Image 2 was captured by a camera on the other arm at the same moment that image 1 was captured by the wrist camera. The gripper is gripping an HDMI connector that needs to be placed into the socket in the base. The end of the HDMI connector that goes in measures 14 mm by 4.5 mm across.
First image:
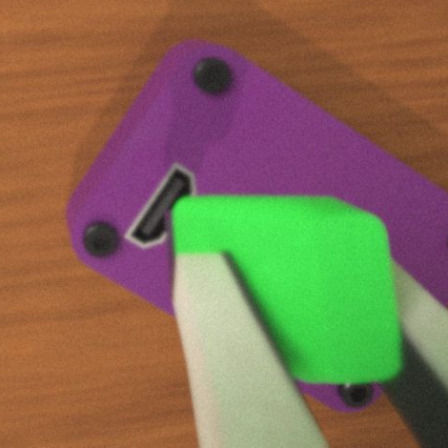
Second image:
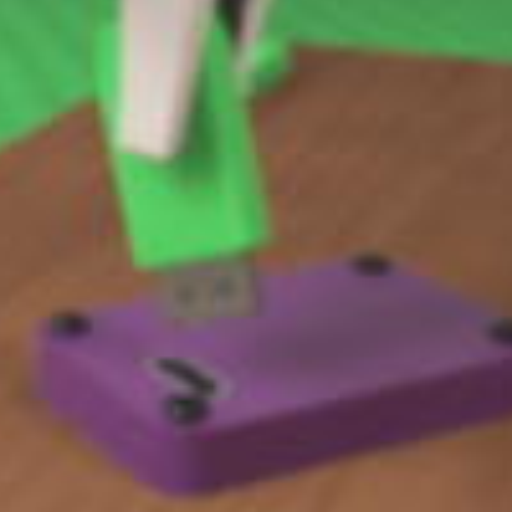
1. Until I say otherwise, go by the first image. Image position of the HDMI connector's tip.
x=180, y=254

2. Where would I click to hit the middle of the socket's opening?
x=164, y=208

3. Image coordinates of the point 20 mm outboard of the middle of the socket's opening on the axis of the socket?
x=199, y=259

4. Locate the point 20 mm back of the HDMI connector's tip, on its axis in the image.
x=241, y=268

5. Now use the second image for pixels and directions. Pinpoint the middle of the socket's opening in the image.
x=189, y=376

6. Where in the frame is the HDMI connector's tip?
x=217, y=319

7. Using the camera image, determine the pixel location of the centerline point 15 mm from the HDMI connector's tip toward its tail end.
x=195, y=213

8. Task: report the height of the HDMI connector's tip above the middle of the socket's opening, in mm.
9.6

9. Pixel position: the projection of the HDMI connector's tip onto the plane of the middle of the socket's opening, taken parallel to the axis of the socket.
x=215, y=381

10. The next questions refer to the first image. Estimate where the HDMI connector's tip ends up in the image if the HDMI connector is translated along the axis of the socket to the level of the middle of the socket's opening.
x=165, y=230

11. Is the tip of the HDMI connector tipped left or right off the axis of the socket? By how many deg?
7 degrees left

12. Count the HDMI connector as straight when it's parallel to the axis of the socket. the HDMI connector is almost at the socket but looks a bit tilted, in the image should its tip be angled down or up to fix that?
its tip should be angled up.

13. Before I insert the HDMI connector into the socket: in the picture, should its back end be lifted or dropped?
Dropped

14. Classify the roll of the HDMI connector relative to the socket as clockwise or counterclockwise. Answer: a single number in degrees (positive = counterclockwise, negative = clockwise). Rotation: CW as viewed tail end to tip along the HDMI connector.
33

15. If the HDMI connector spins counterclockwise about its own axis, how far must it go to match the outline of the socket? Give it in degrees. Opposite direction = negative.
-33

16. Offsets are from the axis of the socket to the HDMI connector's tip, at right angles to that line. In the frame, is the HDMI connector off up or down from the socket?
down

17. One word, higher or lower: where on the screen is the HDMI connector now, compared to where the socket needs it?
lower

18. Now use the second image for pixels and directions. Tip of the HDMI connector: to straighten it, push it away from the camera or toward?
Away
